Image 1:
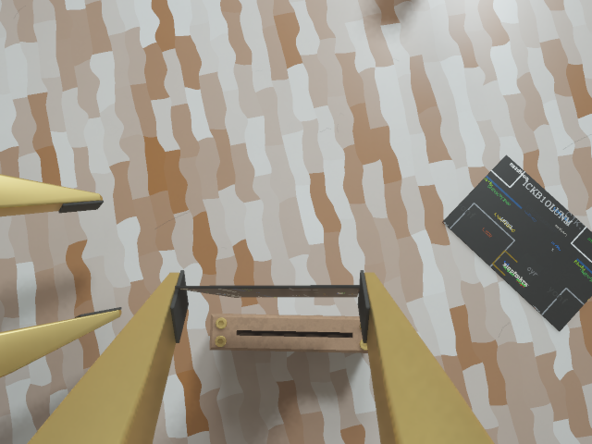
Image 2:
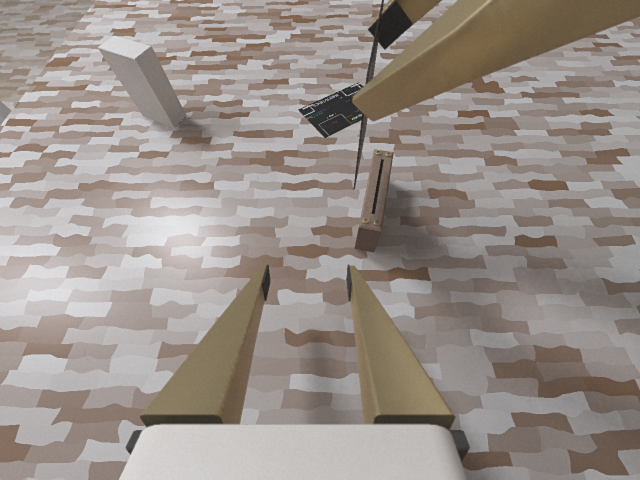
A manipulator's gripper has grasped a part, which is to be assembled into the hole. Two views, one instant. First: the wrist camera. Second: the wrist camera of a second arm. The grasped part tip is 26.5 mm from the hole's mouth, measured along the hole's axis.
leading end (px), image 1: x=295, y=296
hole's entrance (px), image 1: x=294, y=334
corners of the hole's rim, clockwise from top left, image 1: x=236, y=330, x=352, y=332, x=352, y=337, x=236, y=335
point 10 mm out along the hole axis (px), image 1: x=294, y=334
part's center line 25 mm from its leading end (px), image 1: x=288, y=294
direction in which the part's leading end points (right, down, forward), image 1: [0.10, 0.16, 0.98]
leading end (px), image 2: x=360, y=157
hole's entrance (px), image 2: x=378, y=185
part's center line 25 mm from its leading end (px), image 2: x=363, y=132
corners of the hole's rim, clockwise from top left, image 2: x=381, y=159, x=384, y=159, x=374, y=214, x=371, y=213
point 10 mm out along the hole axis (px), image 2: x=380, y=176
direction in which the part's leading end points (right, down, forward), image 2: [0.05, 0.38, 0.92]
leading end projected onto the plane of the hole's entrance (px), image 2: x=356, y=181
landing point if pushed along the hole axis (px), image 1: x=295, y=297

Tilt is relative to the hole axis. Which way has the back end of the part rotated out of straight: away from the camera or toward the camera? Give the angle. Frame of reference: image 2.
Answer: Toward the camera, 5.5°

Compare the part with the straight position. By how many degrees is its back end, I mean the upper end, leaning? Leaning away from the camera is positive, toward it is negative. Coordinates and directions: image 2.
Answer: -5.5°

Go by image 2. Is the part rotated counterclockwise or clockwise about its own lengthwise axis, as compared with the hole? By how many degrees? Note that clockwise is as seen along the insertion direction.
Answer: 1.2° counterclockwise

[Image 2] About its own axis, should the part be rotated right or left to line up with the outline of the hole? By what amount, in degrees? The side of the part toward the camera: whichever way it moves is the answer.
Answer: 1.2° left

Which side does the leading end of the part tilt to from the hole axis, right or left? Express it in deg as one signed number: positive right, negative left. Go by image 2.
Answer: +0.4

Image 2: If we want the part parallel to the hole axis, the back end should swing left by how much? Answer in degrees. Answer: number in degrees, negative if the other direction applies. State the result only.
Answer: -0.4

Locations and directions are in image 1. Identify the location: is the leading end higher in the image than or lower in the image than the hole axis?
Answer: higher

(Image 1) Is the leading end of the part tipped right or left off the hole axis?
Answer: right

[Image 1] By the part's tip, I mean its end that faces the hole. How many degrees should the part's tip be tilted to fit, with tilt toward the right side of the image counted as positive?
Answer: -5.5°
